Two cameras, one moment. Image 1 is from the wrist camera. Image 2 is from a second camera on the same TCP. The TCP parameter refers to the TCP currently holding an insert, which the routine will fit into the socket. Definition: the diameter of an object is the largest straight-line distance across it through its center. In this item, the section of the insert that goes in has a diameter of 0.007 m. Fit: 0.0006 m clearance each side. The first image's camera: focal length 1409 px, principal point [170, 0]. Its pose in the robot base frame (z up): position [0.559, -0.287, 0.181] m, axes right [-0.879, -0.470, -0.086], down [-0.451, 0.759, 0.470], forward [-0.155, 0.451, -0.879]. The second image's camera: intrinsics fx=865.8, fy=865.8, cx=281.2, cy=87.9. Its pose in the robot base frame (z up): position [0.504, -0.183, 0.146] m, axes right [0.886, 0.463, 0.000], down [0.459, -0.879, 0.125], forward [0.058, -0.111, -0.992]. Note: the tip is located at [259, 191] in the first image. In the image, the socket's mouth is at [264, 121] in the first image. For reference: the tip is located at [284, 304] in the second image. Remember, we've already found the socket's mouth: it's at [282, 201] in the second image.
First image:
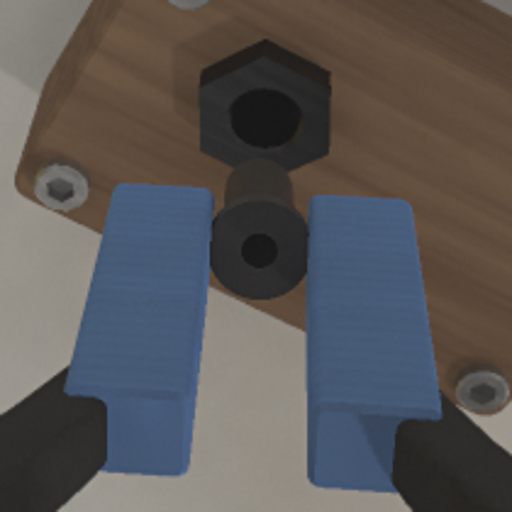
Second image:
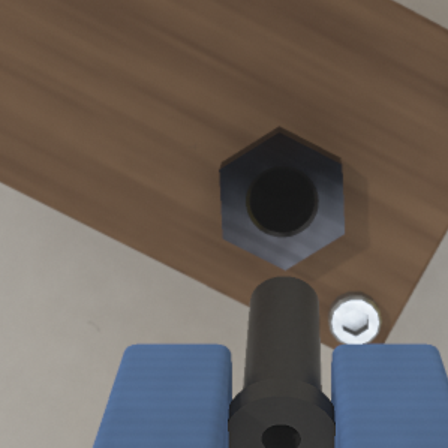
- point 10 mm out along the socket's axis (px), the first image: [262, 170]
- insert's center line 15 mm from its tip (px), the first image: [259, 242]
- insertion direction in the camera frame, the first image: [0.09, -0.47, 0.88]
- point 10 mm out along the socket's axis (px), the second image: [282, 224]
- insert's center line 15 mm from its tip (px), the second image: [281, 418]
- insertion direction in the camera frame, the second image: [0.00, -0.13, 0.99]
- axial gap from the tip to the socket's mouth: 21.1 mm
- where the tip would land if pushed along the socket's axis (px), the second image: [283, 241]
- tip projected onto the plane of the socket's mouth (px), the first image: [264, 84]
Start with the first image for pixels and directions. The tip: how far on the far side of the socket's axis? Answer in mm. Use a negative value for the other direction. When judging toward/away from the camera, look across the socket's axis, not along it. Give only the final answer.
-5.1
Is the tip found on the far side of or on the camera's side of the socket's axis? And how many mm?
camera's side, 5.1 mm
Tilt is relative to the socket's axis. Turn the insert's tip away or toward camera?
toward
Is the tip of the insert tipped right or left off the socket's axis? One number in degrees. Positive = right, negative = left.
-1
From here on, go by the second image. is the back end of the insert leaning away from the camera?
yes
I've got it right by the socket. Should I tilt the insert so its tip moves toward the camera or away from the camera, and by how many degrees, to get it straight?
Tip away from the camera, 18°
